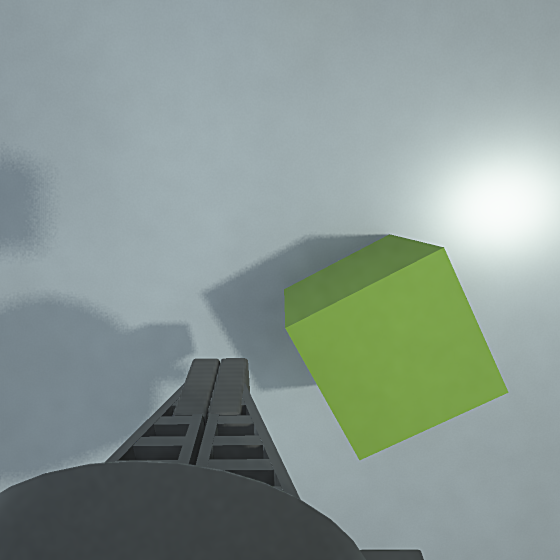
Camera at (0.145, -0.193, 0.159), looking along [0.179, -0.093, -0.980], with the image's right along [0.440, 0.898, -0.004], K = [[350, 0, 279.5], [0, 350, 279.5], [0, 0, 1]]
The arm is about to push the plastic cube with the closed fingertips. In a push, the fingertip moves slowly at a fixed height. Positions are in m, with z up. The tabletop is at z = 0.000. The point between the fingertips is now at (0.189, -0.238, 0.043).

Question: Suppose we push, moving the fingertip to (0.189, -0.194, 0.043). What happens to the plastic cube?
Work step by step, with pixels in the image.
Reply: The push goes from (222, 375) to (333, 324).
In the image, it goes mostly right.
The center of mass is at (376, 331). Projected to the push's height, it's at (388, 347).
The push's line passes above the center of mass.
Pushing right, above the center of mass, turns it clockwise.
Answer: It slides, and turns clockwise by about 25° (seen from above).

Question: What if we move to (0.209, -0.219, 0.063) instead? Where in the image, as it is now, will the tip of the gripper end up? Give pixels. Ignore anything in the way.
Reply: (294, 436)

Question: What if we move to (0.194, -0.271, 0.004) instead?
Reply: (179, 375)

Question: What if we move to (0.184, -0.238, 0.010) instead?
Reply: (229, 332)

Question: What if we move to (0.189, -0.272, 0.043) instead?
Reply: (140, 413)

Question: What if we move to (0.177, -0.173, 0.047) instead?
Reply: (378, 270)

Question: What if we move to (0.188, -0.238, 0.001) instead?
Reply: (235, 333)
